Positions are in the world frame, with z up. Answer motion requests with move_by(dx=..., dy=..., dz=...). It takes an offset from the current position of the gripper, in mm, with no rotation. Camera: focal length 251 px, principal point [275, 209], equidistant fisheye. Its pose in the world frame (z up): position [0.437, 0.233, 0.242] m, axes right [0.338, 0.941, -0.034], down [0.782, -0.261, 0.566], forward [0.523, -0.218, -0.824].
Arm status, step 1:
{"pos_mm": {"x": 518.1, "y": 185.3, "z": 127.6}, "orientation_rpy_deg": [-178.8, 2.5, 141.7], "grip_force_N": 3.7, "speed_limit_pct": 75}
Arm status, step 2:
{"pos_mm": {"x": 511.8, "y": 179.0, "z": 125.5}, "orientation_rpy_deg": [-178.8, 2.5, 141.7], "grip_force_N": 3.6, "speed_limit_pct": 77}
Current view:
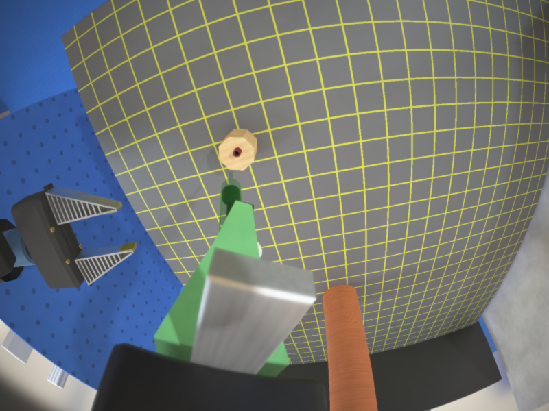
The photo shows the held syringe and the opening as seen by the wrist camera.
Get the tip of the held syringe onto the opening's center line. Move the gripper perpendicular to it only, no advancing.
move_by(dx=-5.0, dy=1.9, dz=0.0)
